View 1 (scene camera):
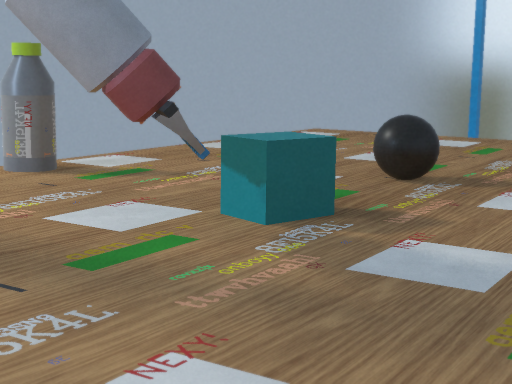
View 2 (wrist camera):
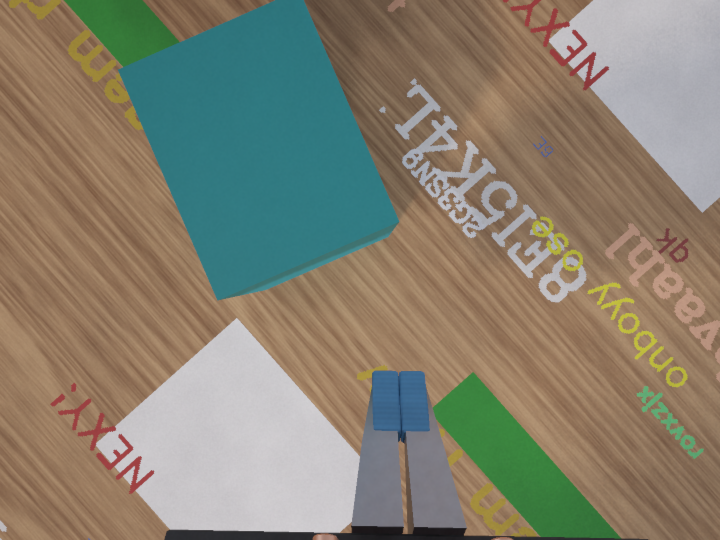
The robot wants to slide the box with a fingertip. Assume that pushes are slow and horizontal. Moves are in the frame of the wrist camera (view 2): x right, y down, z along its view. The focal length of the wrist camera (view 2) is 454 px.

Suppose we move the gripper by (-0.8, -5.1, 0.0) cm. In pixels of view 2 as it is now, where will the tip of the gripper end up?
(370, 201)

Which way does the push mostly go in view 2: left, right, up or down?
up

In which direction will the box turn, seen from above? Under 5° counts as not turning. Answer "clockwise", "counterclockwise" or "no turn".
counterclockwise
